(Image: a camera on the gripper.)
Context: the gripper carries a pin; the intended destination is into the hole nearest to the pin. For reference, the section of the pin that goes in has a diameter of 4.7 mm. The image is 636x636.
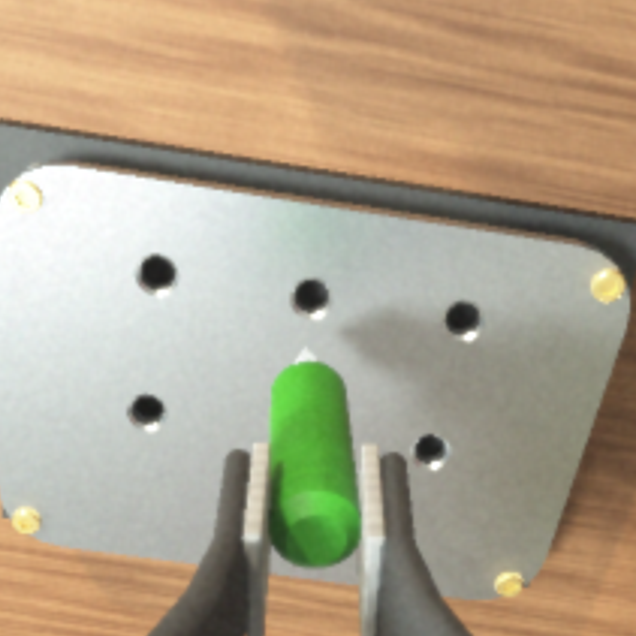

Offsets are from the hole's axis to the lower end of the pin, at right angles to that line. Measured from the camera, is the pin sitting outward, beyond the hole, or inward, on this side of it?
Outward
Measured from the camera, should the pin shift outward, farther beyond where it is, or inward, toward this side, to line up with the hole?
Inward
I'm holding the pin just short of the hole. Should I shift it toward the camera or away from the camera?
I should shift it toward the camera.
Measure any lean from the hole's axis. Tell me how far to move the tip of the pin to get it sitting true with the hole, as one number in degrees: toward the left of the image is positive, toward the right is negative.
-2°
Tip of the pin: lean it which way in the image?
Right
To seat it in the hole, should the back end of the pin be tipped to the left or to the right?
left
